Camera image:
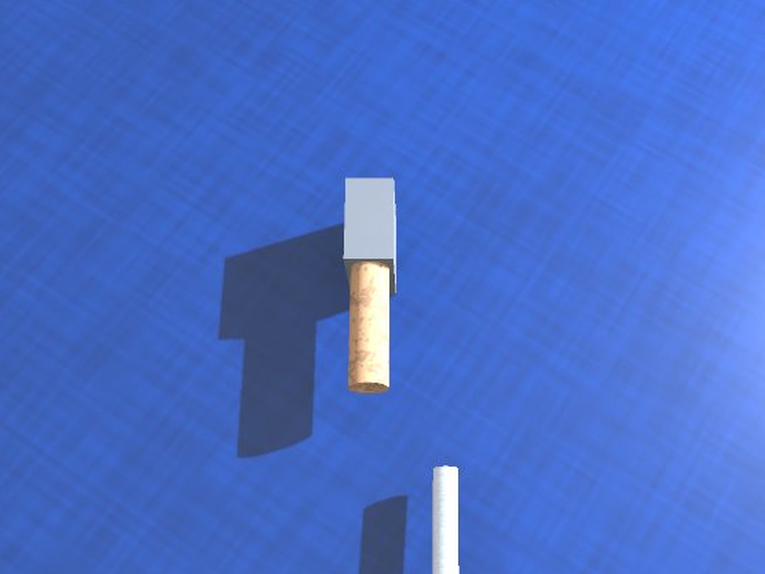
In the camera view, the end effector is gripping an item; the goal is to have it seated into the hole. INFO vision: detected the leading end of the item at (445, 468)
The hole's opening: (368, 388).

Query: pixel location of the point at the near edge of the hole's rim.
(367, 384)

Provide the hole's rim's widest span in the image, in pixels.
26 px

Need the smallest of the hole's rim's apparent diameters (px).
7 px

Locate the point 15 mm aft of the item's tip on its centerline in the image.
(445, 526)

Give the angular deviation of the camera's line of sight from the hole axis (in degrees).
73.3°

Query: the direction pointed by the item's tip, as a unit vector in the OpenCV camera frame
[0.00, -0.94, 0.35]

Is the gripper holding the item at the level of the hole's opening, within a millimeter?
No

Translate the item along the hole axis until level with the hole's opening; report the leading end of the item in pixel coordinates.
(444, 394)

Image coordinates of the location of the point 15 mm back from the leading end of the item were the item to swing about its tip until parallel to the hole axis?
(446, 526)

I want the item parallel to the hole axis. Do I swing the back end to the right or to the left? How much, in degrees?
Right, 1.1°

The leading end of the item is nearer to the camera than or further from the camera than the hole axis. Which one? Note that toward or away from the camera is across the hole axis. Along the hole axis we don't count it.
Further

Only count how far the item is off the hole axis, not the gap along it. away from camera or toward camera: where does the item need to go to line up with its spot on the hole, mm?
toward camera, 6.1 mm

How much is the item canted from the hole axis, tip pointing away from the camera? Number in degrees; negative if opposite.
1.6

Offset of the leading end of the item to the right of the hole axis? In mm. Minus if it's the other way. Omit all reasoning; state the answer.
20.3

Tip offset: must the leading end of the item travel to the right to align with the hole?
No

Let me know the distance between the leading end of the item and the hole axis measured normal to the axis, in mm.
21.2 mm
